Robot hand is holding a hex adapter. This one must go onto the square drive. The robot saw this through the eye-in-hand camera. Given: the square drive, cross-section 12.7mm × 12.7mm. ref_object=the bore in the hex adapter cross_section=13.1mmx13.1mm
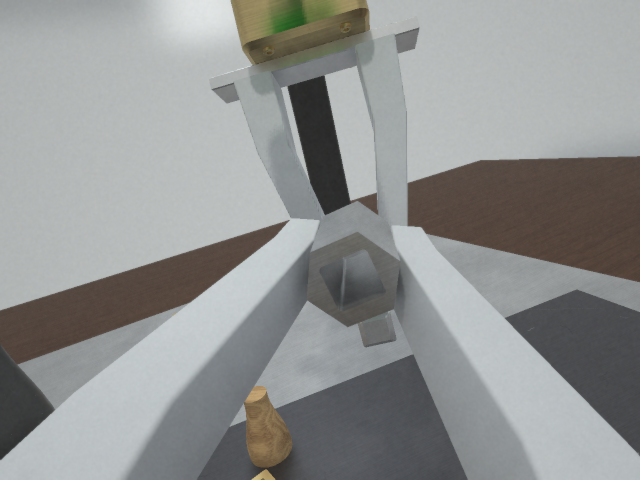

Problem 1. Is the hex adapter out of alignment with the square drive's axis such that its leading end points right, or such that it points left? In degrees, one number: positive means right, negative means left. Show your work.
Leading end at [353, 236]
30 mm back along its center line: [352, 266]
If it were straight, that would be at [354, 261]
The difference has a component of 2.6 px left
At about 3.63 px/mm, that's 2.6 / 3.63 = 0.7 mm
Its tail end leans asin(0.7 / 30) = 1° that way, so its leading end points right
=> 1
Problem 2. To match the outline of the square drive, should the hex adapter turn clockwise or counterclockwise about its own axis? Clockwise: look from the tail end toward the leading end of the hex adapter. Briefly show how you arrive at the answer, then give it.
Across its leading end, its midline runs from [322, 250] to [385, 223]
Matched to the square drive, that would run from [320, 244] to [387, 228]
So it's rolled about 10° counterclockwise
=> Clockwise
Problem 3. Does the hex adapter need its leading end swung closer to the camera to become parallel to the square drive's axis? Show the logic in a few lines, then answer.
If it were straight, the hex adapter would be seen about 13° from end-on
It's seen about 16° from end-on
Its tail end leans 16 - 13 = 3° farther from the camera, so its leading end points closer to the camera
=> No
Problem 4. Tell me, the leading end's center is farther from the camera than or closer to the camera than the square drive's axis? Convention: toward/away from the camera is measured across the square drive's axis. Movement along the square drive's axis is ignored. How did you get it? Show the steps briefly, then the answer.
Leading end at [353, 236], square drive at [376, 331]
Gap along the axis ≈ 0.7 mm
Pushed straight on, it lands at [353, 236]
Its miss has a component of 96.9 px closer to the camera
Scale that way ≈ 2.64 px/mm
Offset = 96.9 / 2.64 = 36.7 mm
=> Closer
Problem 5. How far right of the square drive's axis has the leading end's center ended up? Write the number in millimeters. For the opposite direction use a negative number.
-4.3
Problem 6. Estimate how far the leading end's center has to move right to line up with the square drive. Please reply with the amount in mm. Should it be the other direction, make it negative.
4.3
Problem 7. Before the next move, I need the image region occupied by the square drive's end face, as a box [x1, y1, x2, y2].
[359, 315, 394, 347]
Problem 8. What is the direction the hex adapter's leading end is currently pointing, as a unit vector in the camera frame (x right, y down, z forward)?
[0.07, -0.27, 0.96]
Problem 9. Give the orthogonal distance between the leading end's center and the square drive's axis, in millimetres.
36.9
